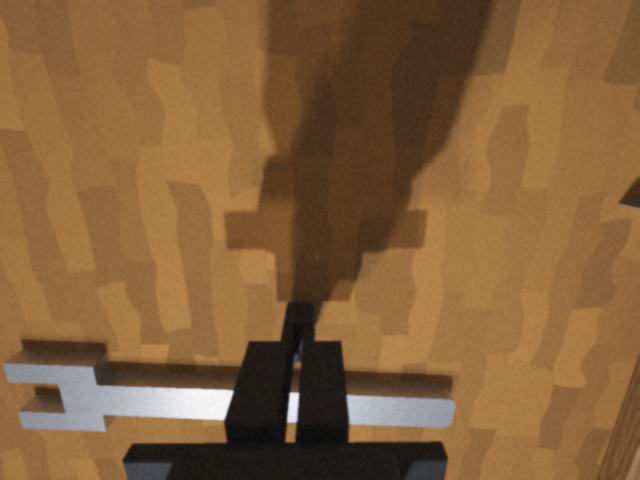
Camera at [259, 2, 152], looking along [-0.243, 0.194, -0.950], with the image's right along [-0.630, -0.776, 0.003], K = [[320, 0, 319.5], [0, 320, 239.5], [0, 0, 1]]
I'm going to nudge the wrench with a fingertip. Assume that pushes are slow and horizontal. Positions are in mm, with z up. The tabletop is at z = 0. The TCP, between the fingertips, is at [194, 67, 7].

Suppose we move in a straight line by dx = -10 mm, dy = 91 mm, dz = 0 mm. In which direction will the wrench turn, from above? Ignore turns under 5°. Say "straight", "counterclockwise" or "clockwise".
straight

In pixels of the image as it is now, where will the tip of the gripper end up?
[192, 417]
